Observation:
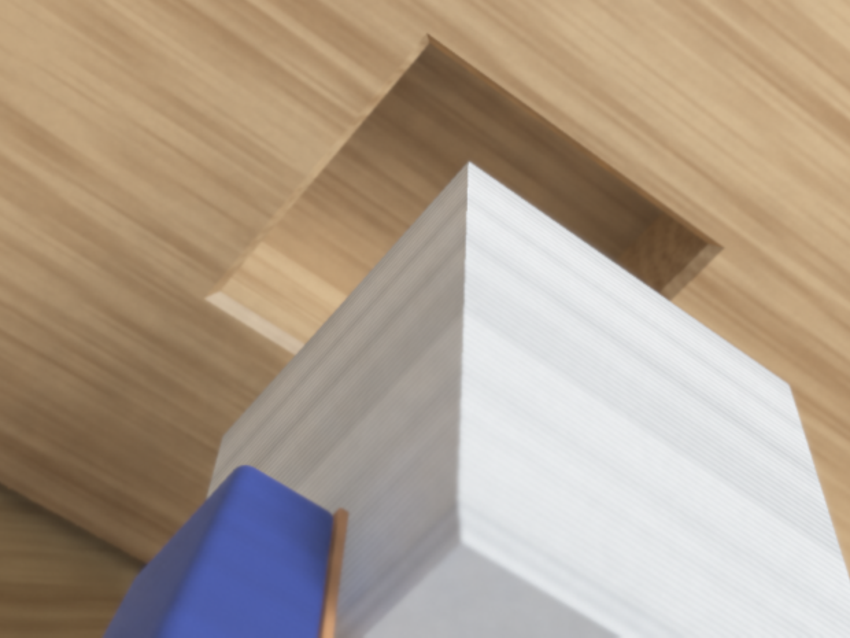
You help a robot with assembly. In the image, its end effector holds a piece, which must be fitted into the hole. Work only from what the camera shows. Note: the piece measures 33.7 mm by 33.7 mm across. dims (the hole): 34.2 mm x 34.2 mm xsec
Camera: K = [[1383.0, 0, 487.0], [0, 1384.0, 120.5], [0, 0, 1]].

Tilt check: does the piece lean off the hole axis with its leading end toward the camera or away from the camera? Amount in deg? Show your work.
Leading end at (502, 401)
20 mm back along its center line: (504, 577)
If it were straight, that would be at (505, 577)
The difference has a component of 0.2 px away from the camera
At about 10.43 px/mm, that's 0.2 / 10.43 = 0.0 mm
Its back end leans asin(0.0 / 20) = 0° that way
Final answer: 0°

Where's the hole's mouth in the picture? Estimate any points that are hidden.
(461, 273)

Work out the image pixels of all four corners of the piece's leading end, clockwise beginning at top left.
(471, 173), (765, 377), (529, 594), (244, 425)

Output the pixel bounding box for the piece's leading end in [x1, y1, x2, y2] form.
[244, 173, 765, 594]

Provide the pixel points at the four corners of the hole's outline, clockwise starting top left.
(429, 47), (710, 249), (490, 466), (218, 297)

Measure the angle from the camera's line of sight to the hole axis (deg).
33°

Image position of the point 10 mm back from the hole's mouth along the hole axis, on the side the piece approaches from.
(460, 333)

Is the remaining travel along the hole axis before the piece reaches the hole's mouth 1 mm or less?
No

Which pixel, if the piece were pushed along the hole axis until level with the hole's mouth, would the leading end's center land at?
(500, 272)

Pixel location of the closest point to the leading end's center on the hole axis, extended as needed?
(457, 402)
